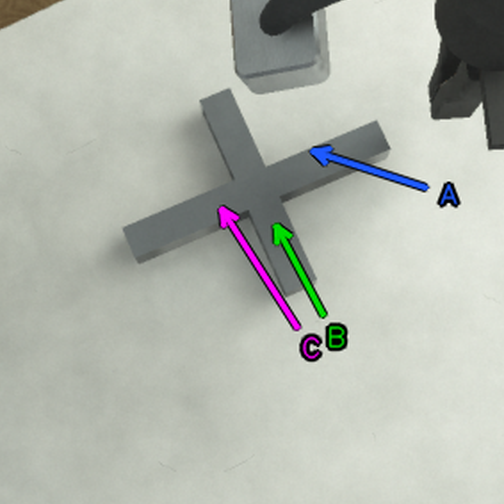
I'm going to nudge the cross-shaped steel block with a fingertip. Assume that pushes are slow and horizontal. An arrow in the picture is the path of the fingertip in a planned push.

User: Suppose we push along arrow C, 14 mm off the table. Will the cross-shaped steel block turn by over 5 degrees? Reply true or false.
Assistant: true
